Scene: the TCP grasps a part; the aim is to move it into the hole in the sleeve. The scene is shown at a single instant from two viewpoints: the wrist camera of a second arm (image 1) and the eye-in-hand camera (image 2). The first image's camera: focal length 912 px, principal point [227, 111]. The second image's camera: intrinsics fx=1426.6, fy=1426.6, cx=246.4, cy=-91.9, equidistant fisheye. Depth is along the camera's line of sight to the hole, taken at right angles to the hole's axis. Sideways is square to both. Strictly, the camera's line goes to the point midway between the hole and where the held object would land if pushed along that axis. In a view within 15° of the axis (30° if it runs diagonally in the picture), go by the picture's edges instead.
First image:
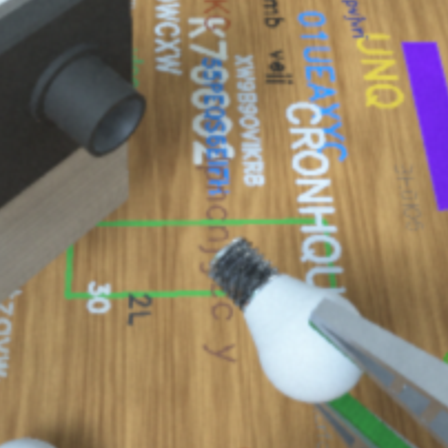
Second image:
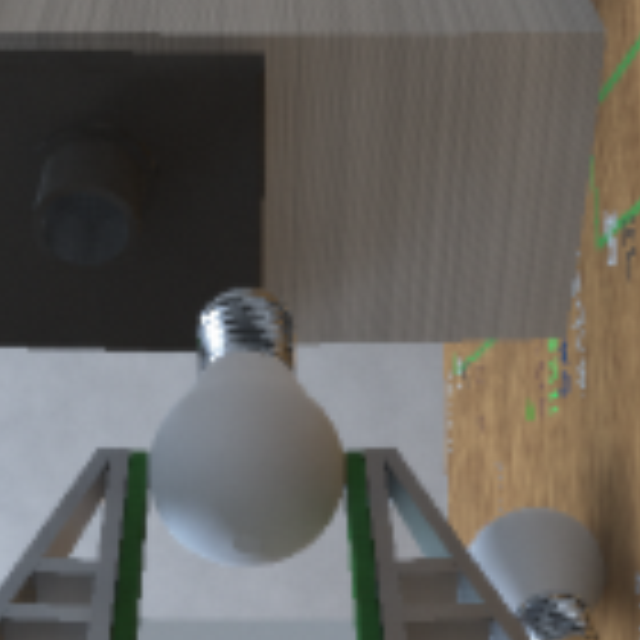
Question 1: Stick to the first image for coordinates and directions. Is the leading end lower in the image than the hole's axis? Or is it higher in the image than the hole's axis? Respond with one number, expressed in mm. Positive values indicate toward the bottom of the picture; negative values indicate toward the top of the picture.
5.5

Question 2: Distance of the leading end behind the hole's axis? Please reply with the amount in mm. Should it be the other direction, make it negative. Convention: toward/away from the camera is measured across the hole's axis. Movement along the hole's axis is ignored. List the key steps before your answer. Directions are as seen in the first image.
The first image: leading end at [225, 255], hole at [117, 125]
The second image: leading end at [246, 322], hole at [84, 229]
Let g be the gap along the axis, d the offset away from the first image's camera, and s the offset downward in the first image
s ≈ 5.5 mm
In the first image it looks 34.8 mm out along the axis: 0.9 g + 0.44 d - 0.01 s = 34.8
In the second image it looks 22.1 mm across the axis (right is positive): 0.81 d + 0.59 s = 22.1
Solving: g = 27.3 mm, d = 23.3 mm
Answer: 23.3

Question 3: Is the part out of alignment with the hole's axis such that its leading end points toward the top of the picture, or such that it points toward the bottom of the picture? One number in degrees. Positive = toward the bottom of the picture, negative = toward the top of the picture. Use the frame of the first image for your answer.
-4
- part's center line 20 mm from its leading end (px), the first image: [293, 324]
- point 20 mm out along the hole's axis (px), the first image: [190, 187]
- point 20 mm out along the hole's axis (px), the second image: [69, 312]
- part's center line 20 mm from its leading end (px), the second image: [246, 435]
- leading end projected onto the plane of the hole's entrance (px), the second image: [247, 205]
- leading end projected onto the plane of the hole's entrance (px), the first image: [135, 176]

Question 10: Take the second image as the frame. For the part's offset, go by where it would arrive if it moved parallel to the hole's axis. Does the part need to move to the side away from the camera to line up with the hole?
Yes

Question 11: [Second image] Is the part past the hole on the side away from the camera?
No
